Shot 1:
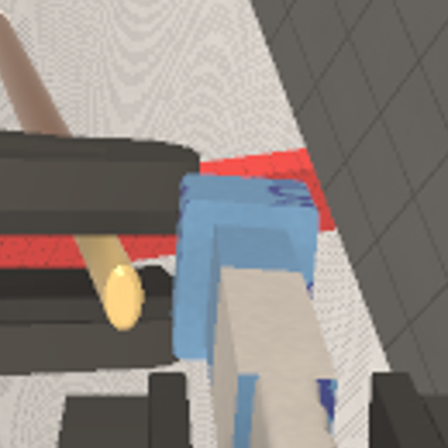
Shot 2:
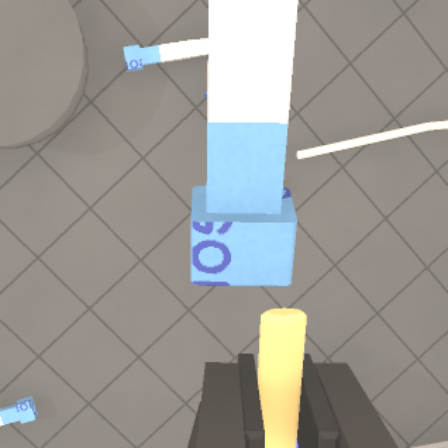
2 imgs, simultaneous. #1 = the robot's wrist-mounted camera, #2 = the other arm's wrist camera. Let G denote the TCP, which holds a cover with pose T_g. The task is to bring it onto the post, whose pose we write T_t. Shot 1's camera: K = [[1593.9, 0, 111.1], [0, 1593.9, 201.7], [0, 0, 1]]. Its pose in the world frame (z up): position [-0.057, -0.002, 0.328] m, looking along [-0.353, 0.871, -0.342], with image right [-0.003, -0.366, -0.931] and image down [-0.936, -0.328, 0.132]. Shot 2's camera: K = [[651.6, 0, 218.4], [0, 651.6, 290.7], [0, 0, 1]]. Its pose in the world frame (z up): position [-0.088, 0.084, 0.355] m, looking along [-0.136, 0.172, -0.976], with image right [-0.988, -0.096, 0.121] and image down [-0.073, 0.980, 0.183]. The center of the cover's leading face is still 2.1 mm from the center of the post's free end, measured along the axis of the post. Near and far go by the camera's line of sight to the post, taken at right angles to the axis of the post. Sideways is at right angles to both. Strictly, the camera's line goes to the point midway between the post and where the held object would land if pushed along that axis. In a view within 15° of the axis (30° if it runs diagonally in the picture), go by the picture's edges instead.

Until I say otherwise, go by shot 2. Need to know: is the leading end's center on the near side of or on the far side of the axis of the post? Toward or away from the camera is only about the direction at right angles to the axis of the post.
far side

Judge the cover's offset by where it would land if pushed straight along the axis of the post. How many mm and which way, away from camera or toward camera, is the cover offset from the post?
7 mm away from the camera.

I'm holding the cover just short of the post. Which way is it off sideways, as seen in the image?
Left.

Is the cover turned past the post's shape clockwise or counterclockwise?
clockwise

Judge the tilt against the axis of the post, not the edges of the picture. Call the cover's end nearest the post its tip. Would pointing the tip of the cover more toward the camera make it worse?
No

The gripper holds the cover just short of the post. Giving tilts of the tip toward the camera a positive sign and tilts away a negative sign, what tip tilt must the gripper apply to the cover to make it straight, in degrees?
+9°
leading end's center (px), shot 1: (238, 251)
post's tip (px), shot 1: (124, 299)
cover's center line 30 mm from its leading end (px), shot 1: (270, 403)
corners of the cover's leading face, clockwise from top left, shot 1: (181, 171), (308, 180), (293, 329), (170, 321)
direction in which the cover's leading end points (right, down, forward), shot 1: [0.02, -0.24, 0.97]
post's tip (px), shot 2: (284, 311)
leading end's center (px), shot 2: (239, 266)
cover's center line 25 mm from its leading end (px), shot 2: (249, 42)
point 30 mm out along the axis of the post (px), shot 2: (303, 6)
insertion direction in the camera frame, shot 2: [-0.02, 0.91, 0.41]
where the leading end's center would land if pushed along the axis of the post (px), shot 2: (239, 282)
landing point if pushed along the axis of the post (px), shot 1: (232, 243)

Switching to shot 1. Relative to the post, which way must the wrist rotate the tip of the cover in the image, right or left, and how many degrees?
Left, 8 degrees

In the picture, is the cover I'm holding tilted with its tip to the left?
No
